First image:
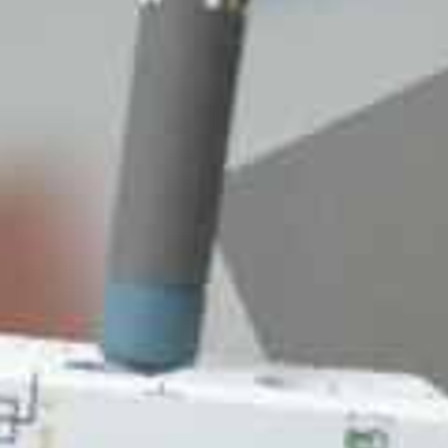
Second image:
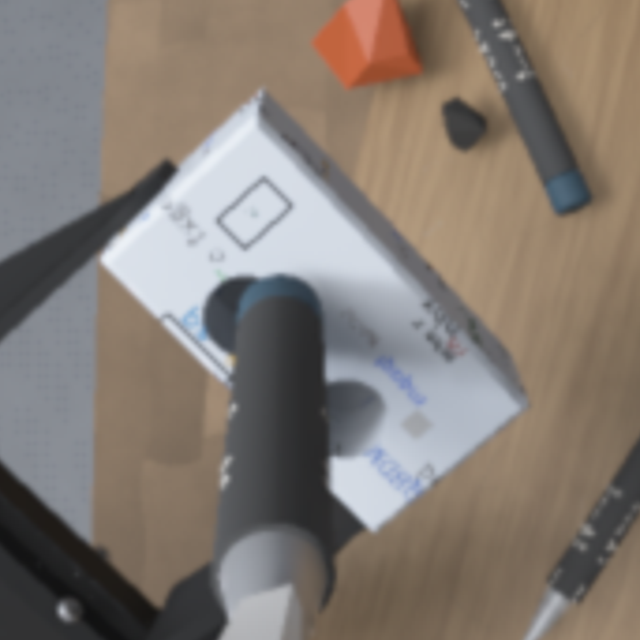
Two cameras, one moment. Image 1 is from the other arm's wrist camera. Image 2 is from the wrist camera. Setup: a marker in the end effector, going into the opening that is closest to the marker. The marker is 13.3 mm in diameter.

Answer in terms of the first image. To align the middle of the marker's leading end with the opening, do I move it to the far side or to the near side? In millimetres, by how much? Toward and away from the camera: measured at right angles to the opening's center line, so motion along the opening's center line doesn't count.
5 mm to the near side
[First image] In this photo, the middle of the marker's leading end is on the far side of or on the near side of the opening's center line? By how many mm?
5 mm to the far side
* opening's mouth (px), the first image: (119, 367)
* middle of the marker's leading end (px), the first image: (145, 361)
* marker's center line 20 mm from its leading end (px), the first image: (167, 208)
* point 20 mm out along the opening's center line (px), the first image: (133, 207)
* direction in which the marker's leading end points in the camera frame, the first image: [-0.15, 0.98, 0.13]
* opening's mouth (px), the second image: (245, 317)
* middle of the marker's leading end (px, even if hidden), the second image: (280, 311)
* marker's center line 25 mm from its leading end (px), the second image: (279, 372)
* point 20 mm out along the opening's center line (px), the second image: (238, 358)
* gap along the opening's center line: 0 mm
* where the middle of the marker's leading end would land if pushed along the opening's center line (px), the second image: (281, 310)
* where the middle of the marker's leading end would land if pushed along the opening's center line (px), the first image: (145, 365)
